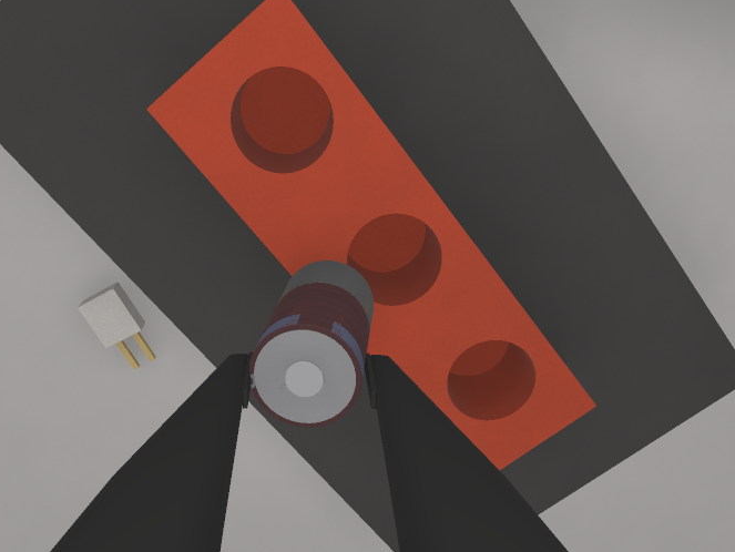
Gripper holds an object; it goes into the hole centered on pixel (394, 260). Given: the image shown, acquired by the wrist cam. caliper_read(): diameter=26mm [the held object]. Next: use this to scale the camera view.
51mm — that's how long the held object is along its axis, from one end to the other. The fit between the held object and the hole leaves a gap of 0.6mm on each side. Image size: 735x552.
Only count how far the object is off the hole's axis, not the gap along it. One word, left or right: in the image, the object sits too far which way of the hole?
left
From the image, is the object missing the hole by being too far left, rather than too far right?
Yes
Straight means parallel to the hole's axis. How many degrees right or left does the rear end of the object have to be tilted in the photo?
8° right.
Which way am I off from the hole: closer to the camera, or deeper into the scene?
Deeper into the scene.
